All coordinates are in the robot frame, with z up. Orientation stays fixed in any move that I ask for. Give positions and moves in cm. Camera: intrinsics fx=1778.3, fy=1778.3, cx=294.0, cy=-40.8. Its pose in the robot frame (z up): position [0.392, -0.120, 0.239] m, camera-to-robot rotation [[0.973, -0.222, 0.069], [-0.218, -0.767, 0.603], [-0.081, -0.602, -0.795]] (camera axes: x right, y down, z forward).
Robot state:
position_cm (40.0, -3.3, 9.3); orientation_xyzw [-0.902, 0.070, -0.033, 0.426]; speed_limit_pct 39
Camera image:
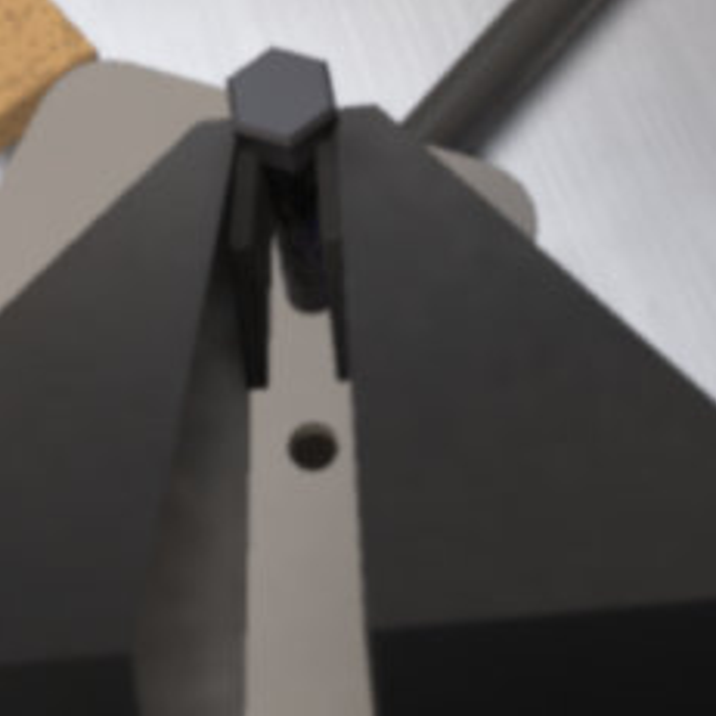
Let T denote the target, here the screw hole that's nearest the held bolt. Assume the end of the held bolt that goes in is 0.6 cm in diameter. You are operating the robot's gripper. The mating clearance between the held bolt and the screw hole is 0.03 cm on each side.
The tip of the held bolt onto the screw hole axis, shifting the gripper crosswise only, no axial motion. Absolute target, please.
(39.7, -3.1, 9.3)

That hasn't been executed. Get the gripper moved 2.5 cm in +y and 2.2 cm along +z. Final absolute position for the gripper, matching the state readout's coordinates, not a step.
(40.0, -0.8, 11.5)
